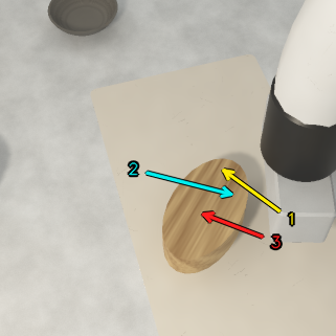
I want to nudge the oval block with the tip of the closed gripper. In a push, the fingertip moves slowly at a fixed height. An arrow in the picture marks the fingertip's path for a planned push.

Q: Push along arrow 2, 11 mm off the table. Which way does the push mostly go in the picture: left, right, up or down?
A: right

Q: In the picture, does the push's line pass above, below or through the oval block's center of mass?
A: Above it

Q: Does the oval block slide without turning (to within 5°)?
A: No
